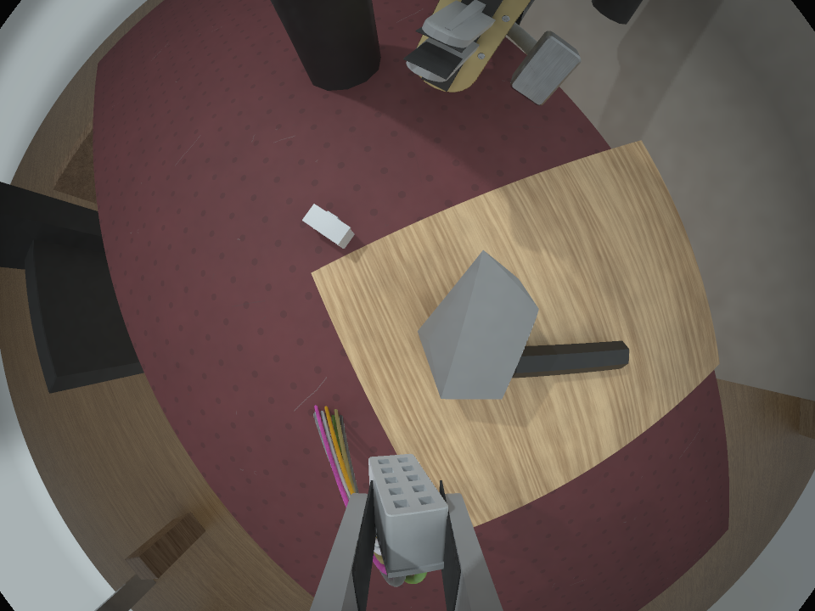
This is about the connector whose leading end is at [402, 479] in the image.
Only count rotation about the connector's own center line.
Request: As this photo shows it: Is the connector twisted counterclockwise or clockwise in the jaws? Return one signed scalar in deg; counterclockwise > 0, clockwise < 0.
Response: 13
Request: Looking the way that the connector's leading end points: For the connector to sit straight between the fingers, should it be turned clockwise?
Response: no
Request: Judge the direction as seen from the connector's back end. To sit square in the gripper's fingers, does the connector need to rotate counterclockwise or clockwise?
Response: counterclockwise
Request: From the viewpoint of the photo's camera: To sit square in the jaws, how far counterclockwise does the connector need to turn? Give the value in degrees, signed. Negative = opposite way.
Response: -13
